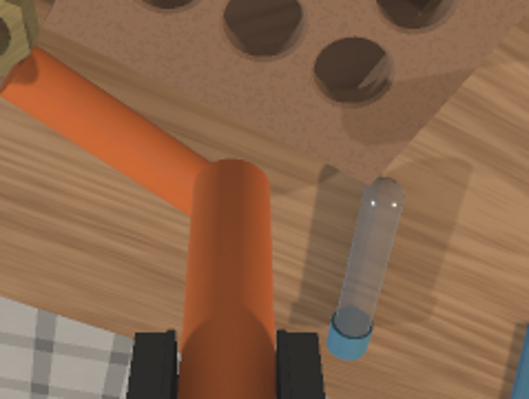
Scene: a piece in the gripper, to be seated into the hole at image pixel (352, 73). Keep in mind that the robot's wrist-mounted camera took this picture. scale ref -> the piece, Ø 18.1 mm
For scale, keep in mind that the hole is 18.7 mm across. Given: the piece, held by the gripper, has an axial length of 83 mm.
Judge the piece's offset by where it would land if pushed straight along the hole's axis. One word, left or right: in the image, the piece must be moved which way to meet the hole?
right

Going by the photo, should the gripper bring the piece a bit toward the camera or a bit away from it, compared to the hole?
A bit toward the camera, 17.6 mm.

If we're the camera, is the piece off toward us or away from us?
away from us
